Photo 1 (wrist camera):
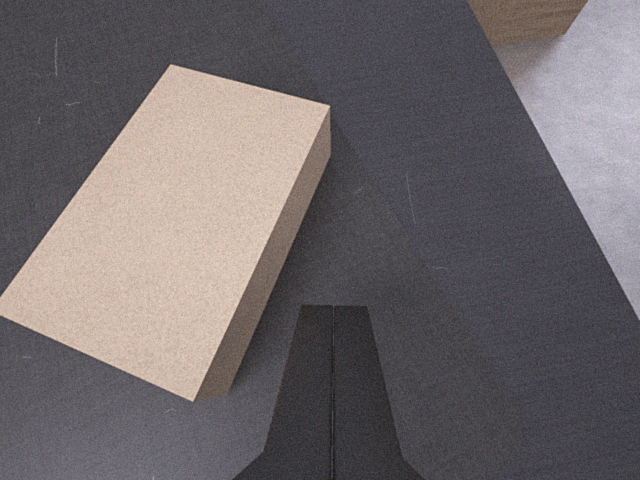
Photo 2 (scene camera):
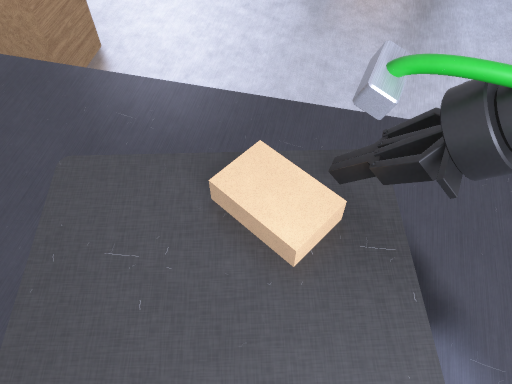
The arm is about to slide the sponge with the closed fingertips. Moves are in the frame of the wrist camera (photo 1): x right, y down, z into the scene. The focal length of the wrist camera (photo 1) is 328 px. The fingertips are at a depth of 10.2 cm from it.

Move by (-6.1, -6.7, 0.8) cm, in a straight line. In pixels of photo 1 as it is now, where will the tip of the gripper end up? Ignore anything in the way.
(150, 124)

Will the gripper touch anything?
Yes.
